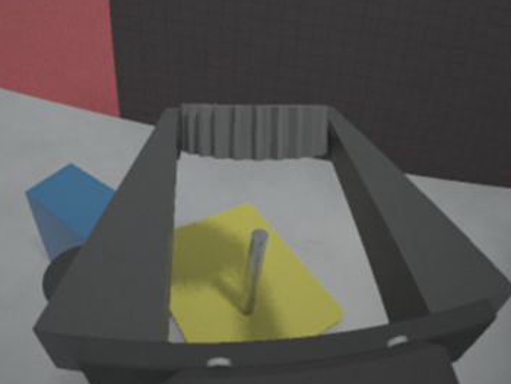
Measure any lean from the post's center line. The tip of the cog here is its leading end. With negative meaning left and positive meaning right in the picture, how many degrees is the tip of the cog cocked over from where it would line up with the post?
5°
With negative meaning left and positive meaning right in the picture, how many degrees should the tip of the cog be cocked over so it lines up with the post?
-5°
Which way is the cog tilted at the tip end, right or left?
Right
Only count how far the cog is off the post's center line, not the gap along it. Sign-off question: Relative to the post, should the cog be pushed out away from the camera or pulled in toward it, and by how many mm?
In toward the camera, 2 mm
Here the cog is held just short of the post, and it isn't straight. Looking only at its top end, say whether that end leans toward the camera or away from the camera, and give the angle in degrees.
Away from the camera, 31°
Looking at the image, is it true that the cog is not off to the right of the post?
Yes
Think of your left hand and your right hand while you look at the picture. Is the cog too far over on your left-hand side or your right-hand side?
It's too far over on the left-hand side.
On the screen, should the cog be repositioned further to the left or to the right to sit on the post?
It should be repositioned further to the right.
